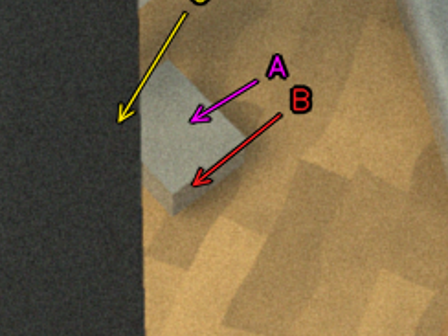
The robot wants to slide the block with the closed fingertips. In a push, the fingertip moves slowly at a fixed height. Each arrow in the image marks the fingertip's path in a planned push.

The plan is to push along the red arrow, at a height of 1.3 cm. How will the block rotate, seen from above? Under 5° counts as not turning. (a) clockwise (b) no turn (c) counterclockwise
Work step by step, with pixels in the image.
The push goes from [279, 115] to [194, 184].
In the image, it goes mostly left.
The center of mass is at [170, 137].
The push's line passes below the center of mass.
Pushing left, below the center of mass, turns it clockwise.
Answer: a
